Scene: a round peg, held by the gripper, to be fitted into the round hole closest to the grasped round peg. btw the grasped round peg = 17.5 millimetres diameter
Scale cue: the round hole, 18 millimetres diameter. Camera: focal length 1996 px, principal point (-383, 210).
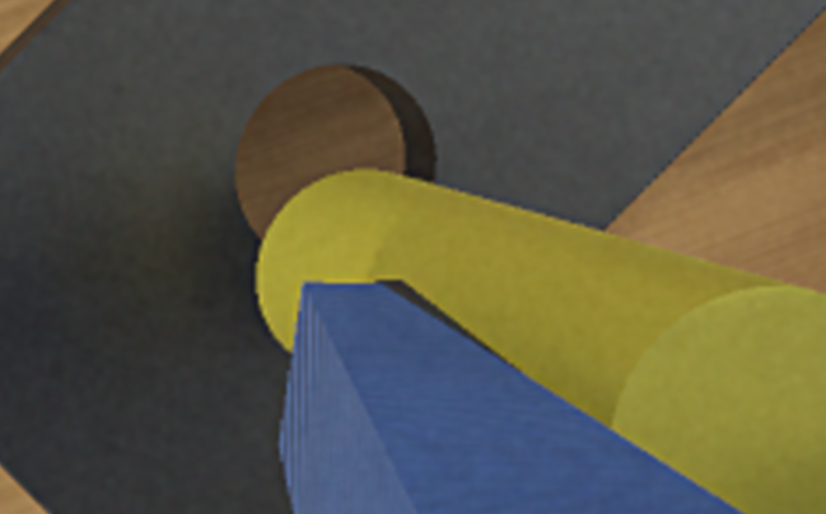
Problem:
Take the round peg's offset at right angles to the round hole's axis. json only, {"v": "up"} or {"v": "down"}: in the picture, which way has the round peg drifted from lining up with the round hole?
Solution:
{"v": "down"}

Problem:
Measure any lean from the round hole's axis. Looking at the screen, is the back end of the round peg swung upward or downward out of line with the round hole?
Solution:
downward

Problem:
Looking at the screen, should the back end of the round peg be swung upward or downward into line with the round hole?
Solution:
upward

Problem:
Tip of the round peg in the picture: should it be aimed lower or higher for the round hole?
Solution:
lower
